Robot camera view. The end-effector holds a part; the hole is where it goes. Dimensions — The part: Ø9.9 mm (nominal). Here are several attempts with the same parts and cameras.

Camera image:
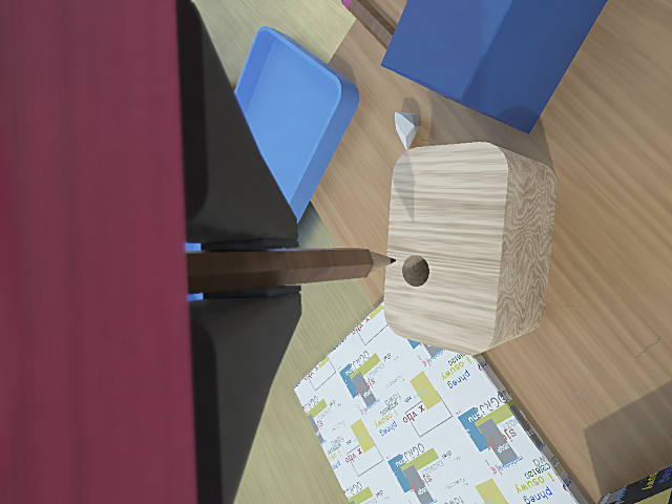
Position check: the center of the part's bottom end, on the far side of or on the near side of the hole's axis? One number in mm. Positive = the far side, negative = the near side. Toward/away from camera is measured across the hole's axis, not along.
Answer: -4
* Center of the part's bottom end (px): (394, 260)

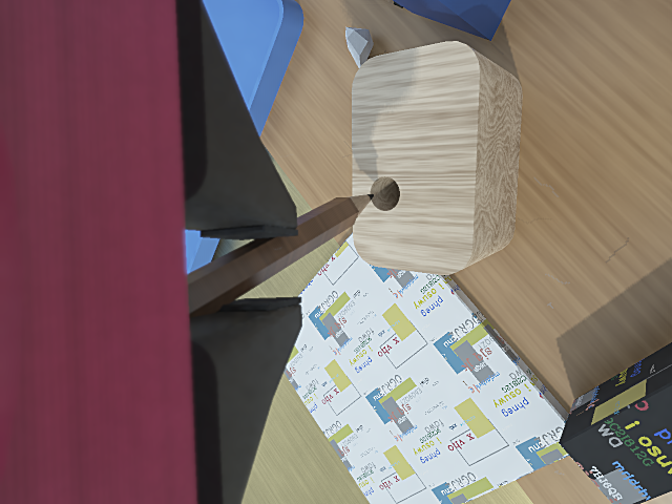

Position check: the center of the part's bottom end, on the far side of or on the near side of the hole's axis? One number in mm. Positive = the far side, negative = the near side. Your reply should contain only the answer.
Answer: 2
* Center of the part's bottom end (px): (372, 195)

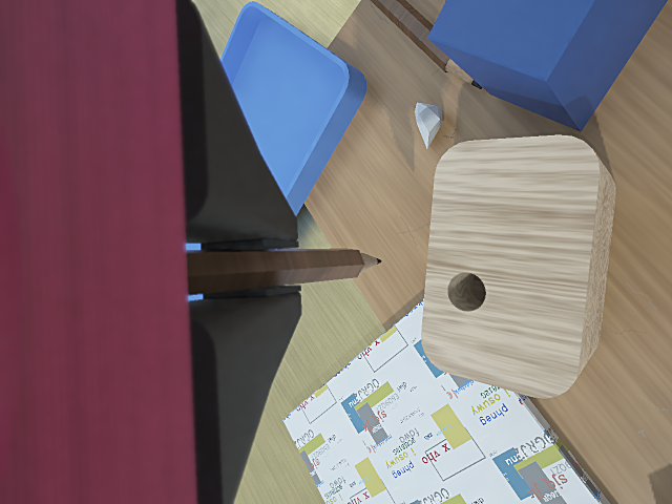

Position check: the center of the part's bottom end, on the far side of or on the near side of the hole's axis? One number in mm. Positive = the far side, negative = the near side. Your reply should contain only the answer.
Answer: 29
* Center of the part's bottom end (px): (380, 261)

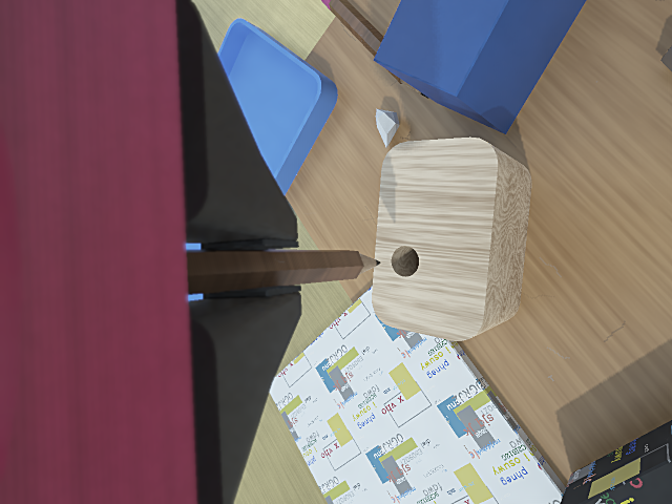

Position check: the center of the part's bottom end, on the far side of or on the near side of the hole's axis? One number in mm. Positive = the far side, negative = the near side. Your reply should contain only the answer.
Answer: 0
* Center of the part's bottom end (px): (379, 262)

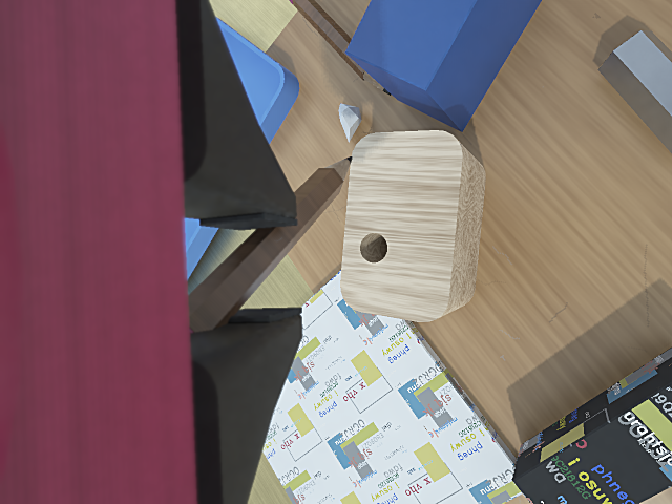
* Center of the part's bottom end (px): (351, 157)

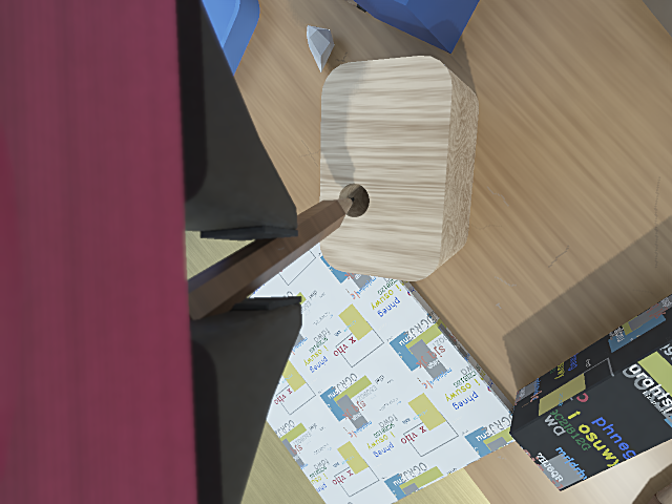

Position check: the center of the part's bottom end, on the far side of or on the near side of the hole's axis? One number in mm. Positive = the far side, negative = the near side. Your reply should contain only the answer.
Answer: 0
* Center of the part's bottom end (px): (353, 198)

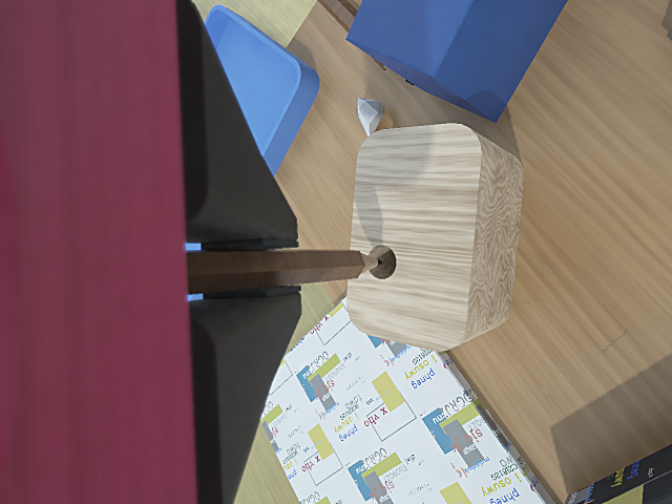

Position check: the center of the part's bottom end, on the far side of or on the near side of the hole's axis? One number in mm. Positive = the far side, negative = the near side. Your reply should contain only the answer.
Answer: 0
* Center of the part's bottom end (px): (381, 262)

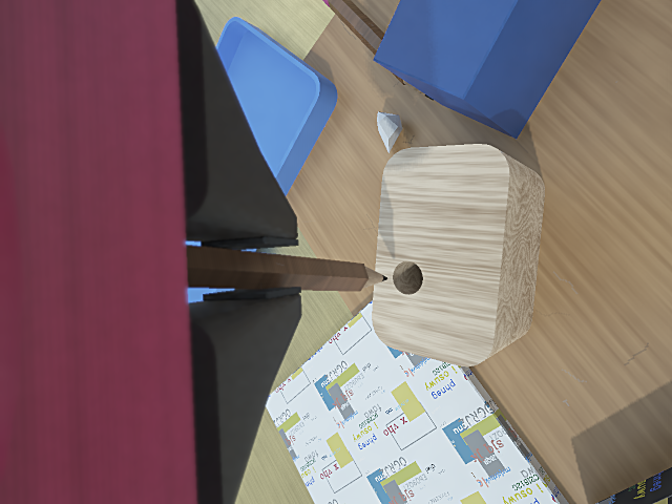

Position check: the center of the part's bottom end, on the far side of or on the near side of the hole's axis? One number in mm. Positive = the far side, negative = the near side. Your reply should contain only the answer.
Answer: 3
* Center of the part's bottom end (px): (386, 278)
